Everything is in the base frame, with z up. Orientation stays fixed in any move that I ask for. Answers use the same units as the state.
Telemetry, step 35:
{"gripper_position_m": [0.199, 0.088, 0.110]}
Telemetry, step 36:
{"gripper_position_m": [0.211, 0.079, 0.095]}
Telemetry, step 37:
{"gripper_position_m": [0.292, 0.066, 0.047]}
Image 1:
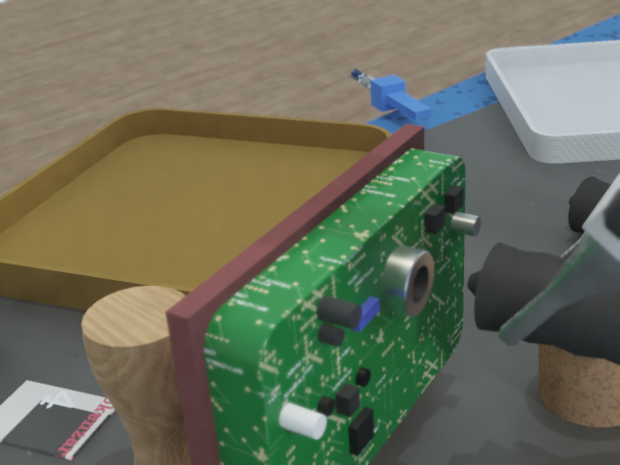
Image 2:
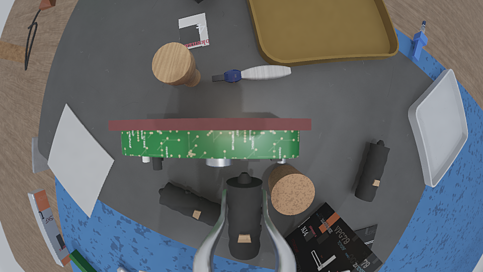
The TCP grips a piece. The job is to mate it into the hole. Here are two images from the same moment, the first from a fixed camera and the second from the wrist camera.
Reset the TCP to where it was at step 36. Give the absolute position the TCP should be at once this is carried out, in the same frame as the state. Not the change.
[0.211, 0.079, 0.095]
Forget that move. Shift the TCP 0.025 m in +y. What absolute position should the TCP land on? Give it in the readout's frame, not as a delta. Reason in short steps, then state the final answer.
Now at [0.292, 0.066, 0.047]
Move by [0.000, 0.025, 0.000]
x: 0.292 + 0.000 = 0.292
y: 0.066 + 0.025 = 0.091
z: 0.047 + 0.000 = 0.047
Answer: [0.292, 0.091, 0.047]
